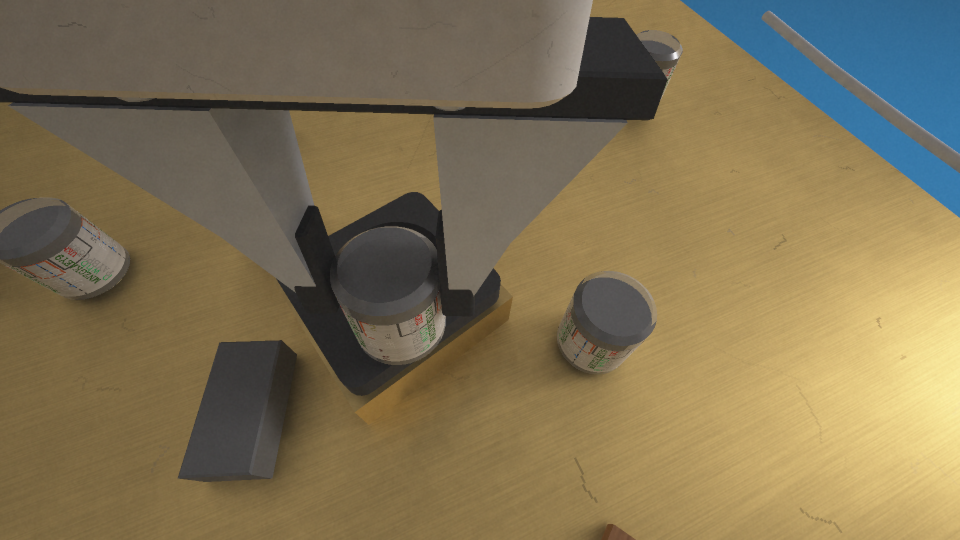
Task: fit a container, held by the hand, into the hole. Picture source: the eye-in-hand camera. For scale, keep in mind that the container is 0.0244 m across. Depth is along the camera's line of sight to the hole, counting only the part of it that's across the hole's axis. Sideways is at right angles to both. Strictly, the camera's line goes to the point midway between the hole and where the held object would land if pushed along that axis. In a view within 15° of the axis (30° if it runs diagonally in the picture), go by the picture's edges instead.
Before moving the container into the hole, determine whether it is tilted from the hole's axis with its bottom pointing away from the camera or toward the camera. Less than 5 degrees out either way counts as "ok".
ok
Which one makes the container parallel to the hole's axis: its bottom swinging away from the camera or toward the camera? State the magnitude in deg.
Away, 3 degrees
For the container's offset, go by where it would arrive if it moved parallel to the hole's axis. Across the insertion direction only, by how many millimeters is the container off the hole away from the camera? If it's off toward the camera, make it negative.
-21.9 mm
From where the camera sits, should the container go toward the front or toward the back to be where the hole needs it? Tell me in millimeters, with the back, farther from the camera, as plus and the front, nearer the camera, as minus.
+21.9 mm
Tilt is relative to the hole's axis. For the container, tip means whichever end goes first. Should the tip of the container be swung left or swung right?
It should be swung right.
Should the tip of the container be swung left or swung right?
It should be swung right.
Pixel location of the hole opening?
(392, 264)
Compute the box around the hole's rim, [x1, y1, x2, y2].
[337, 221, 446, 313]
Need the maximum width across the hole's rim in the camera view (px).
110 px
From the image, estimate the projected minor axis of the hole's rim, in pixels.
90 px
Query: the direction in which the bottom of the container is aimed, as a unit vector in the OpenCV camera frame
[-0.04, 0.57, 0.82]
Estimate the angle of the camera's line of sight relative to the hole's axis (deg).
34 degrees
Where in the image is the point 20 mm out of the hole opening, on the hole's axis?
(380, 225)
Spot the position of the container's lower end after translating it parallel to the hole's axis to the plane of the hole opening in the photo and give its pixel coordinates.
(403, 328)
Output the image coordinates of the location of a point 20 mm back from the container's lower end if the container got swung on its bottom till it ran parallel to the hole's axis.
(390, 292)
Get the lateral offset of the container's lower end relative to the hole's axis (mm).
22.1 mm
